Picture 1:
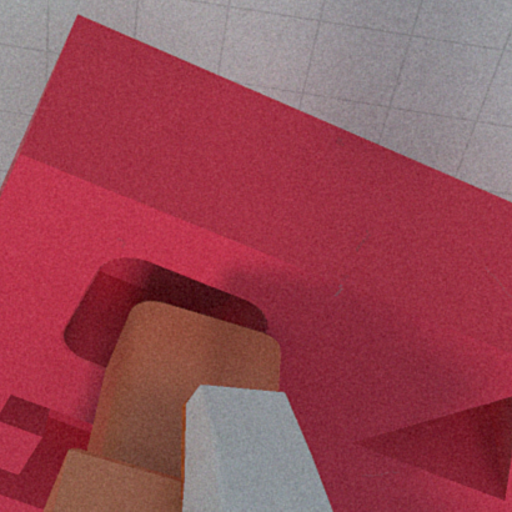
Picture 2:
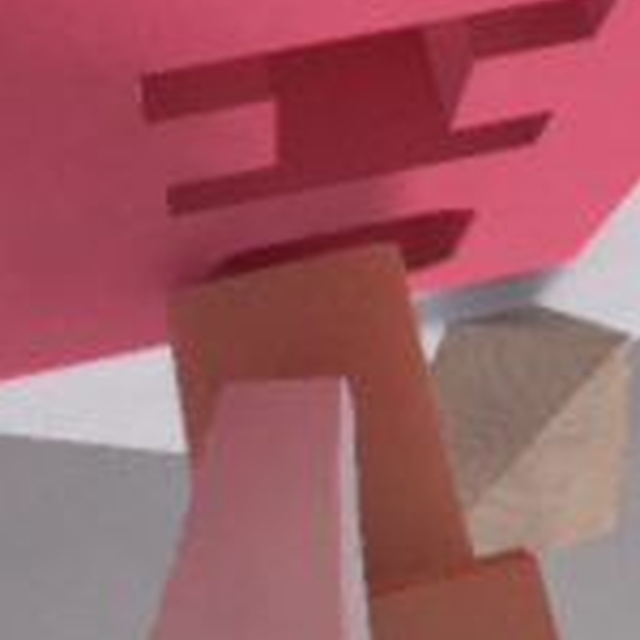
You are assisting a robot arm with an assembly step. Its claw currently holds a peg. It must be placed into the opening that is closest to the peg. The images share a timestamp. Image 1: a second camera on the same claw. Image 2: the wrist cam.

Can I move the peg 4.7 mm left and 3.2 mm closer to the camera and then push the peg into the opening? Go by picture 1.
No. Turn the peg 6.8° clockwise, as seen from its back end. Then make that move, and slide it straight in.
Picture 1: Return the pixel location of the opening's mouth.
(161, 333)
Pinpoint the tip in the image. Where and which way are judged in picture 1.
(190, 363)
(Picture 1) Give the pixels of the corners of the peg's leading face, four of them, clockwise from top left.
(137, 295), (288, 340), (237, 425), (99, 384)
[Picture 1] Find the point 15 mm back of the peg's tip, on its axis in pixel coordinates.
(176, 461)
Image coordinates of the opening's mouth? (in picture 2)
(341, 263)
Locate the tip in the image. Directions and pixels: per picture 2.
(289, 290)
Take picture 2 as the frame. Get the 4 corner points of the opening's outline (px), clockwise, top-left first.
(209, 258), (481, 201), (448, 267), (219, 316)
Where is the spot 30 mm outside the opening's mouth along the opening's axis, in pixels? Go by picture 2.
(417, 609)
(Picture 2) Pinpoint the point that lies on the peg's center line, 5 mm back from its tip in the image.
(300, 344)
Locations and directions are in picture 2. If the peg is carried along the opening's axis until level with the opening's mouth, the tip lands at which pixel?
(285, 270)
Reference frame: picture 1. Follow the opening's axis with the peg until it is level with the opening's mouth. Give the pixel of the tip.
(191, 352)
